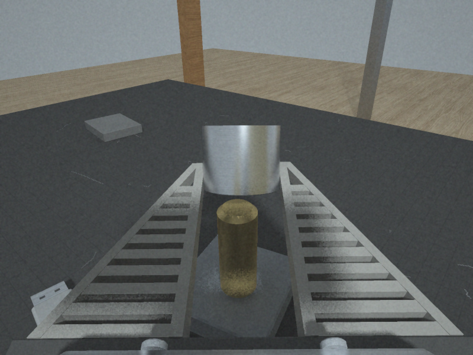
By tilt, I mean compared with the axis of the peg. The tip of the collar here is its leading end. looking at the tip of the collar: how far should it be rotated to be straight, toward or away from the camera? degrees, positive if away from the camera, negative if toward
+20°
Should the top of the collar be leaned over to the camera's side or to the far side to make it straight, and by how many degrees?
To the camera's side, 20 degrees.
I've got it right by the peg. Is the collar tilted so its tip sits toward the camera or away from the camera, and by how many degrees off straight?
Tip toward the camera, 20°
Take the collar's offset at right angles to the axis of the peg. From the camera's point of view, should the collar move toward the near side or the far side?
Toward the far side.
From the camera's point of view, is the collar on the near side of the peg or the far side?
The near side.
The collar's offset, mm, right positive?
1.7 mm
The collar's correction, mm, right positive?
-1.7 mm
